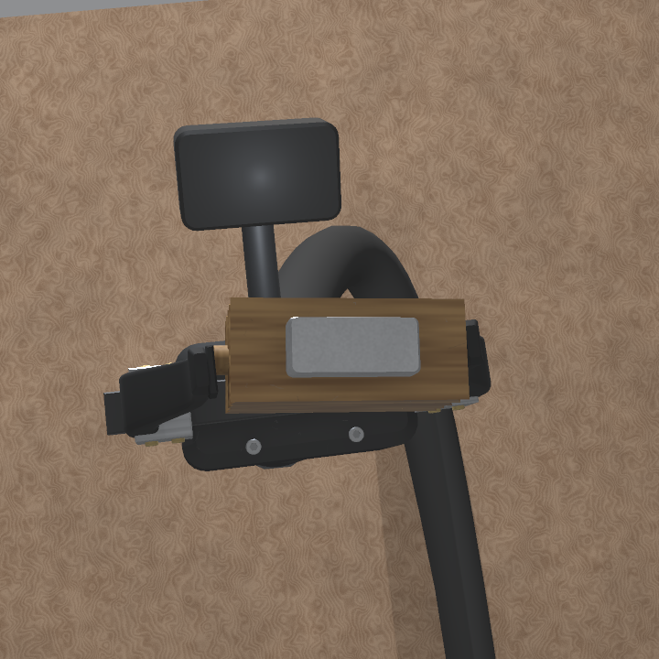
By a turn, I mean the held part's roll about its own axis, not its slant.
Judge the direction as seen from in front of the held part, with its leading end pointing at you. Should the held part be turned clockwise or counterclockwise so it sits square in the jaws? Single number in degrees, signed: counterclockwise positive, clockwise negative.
+5.8
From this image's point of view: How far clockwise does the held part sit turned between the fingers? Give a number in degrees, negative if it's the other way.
+5.8
